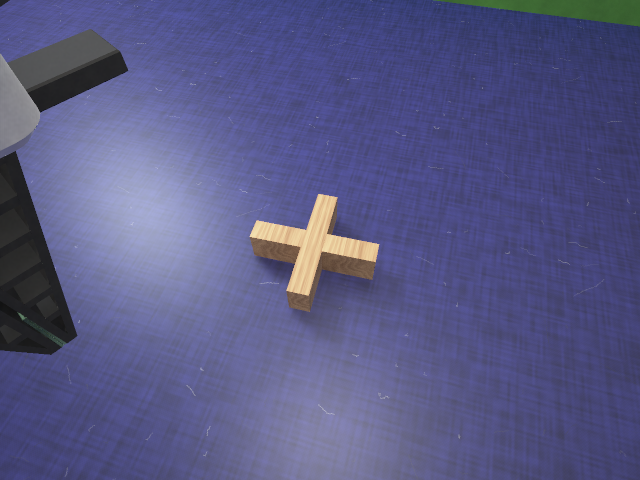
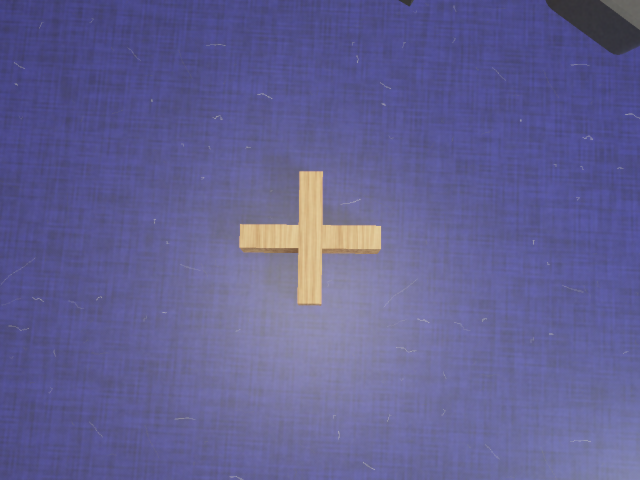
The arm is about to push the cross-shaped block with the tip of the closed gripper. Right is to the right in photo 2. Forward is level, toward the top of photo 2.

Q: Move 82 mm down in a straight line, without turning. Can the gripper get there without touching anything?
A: Yes
